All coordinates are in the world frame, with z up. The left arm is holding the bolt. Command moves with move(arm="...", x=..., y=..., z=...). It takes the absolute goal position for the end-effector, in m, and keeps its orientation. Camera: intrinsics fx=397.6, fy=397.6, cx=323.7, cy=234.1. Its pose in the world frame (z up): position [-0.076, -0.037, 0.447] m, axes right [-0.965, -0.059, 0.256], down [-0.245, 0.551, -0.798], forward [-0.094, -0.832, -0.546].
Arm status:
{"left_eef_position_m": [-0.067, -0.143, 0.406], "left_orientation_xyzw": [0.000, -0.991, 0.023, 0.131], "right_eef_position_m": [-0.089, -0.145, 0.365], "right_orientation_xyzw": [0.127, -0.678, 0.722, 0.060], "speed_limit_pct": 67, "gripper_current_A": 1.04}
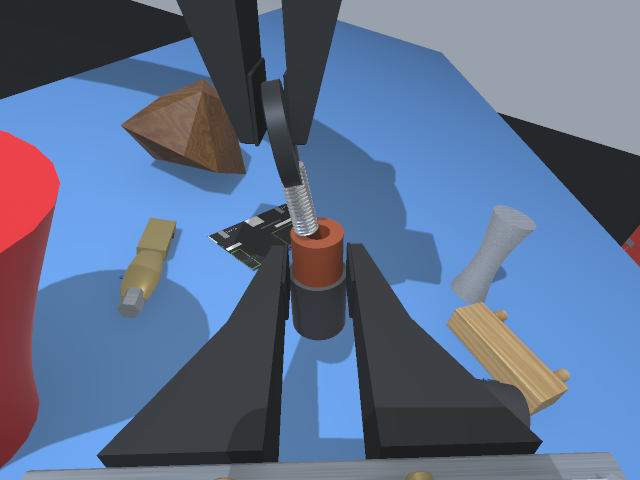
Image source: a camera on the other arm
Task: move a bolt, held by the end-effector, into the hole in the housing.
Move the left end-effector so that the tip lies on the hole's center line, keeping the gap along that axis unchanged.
move(arm="left", x=-0.070, y=-0.145, z=0.407)

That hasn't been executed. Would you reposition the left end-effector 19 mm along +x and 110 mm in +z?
move(arm="left", x=-0.048, y=-0.143, z=0.516)
